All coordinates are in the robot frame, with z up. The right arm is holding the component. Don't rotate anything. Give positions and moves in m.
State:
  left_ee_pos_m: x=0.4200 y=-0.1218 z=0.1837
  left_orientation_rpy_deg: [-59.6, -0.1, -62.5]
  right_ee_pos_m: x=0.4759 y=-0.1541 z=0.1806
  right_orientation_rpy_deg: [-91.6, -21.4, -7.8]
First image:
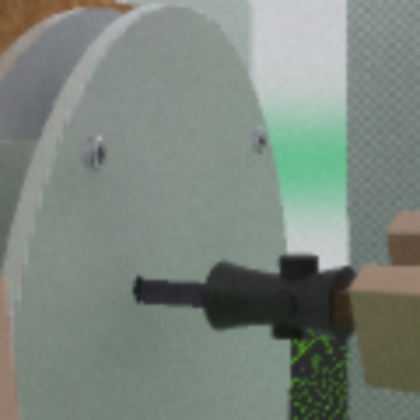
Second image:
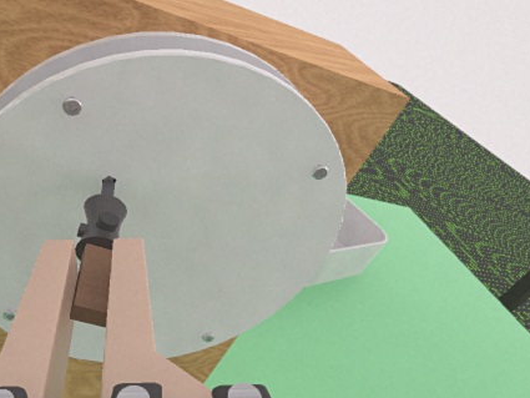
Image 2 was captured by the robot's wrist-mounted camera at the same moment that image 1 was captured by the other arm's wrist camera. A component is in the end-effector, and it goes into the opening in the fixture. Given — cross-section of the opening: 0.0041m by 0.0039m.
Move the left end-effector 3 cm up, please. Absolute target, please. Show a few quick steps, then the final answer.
Now at x=0.4200 y=-0.1218 z=0.1837
Move by x=0.0000 y=0.0000 z=0.0300
x: 0.4200 + 0.0000 = 0.4200
y: -0.1218 + 0.0000 = -0.1218
z: 0.1837 + 0.0300 = 0.2137
So: x=0.4200 y=-0.1218 z=0.2137
